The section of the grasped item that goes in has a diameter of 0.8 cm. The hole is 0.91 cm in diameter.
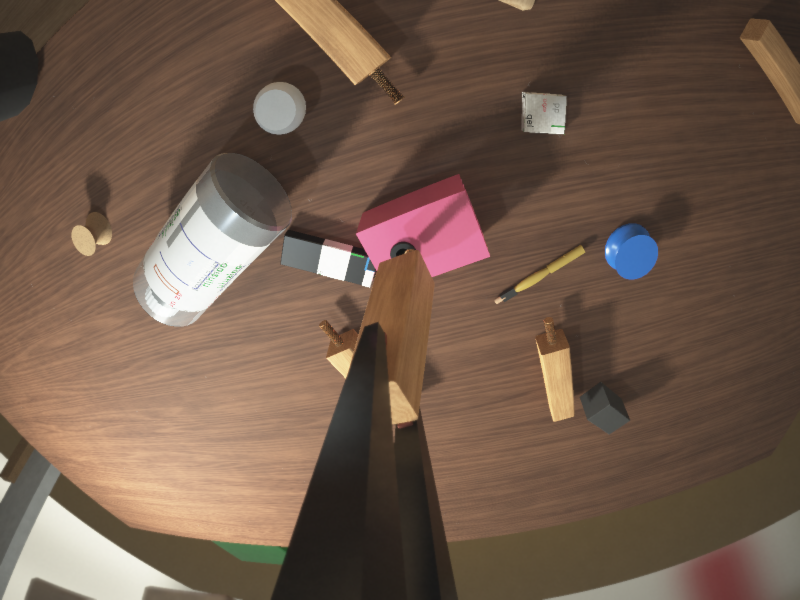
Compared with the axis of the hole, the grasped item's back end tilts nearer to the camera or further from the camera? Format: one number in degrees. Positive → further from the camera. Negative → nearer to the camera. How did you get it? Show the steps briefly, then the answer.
If it were straight, the grasped item would be seen about 28° from end-on
It's seen about 28° from end-on
Its back end leans 28 - 28 = 0°
Final answer: 0
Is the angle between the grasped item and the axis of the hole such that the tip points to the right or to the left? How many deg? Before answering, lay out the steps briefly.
Tip at [410, 254]
50 mm back along its center line: [401, 300]
If it were straight, that would be at [409, 301]
The difference has a component of 7.4 px to the left
At about 1.99 px/mm, that's 7.4 / 1.99 = 3.7 mm
Its back end leans asin(3.7 / 50) = 4° that way, so its tip points to the right
Final answer: 4 deg right
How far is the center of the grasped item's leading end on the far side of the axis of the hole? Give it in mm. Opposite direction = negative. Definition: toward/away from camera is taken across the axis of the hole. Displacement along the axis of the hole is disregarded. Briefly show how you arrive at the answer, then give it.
Tip at [410, 254], hole at [403, 255]
Gap along the axis ≈ 3.0 mm
Pushed straight in, it lands at [411, 252]
Its miss has a component of 3.4 px nearer to the camera
Scale that way ≈ 1.42 px/mm
Offset = 3.4 / 1.42 = 2.4 mm
Final answer: -2.4
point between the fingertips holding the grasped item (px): [392, 357]
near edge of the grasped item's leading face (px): [411, 248]
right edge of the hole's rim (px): [410, 255]
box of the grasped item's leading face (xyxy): [404, 248, 417, 259]
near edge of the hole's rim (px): [403, 248]
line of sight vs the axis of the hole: 28 deg
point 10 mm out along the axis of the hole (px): [402, 263]
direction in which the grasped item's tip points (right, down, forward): [0.13, -0.59, 0.80]
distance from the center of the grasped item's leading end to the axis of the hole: 5.2 mm
